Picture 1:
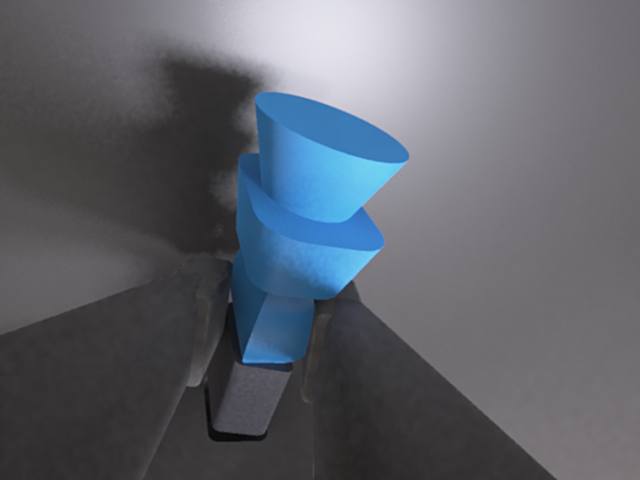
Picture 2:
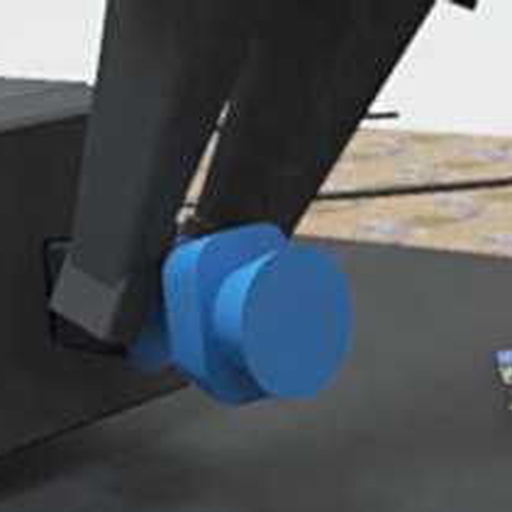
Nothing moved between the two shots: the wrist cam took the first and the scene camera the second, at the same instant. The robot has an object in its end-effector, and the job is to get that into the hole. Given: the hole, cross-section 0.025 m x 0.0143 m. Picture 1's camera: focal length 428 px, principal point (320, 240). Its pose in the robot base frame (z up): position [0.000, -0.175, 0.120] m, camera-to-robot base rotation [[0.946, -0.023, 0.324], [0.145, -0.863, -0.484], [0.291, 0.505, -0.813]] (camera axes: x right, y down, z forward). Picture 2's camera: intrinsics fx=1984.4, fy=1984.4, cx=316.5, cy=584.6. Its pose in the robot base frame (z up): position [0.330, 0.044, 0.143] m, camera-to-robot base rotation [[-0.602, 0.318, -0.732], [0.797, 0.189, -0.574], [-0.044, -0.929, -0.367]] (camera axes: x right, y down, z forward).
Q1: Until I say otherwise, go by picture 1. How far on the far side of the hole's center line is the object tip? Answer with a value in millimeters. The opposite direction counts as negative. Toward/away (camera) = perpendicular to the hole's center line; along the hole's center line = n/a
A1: 0.2
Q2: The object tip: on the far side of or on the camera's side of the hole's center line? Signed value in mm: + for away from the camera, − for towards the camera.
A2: 0.2
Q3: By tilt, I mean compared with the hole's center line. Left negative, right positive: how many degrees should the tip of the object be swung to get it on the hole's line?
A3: 11.1°
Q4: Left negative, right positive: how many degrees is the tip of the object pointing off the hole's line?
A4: -11.1°
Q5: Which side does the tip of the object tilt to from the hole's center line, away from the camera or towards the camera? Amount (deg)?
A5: 1.4 deg away
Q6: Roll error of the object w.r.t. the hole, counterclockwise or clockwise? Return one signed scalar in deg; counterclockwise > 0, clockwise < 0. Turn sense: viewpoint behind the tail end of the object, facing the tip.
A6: 0.0
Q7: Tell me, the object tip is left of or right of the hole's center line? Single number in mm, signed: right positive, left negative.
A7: 0.0
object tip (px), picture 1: (233, 396)
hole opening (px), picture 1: (233, 402)
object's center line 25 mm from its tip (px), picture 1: (258, 327)
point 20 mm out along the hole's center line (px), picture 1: (237, 346)
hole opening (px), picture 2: (69, 289)
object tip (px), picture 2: (75, 290)
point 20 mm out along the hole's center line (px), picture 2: (134, 298)
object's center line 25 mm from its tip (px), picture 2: (142, 300)
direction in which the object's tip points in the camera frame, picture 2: [-0.67, -0.19, 0.72]
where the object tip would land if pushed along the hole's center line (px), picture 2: (69, 289)
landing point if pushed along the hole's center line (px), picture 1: (233, 401)
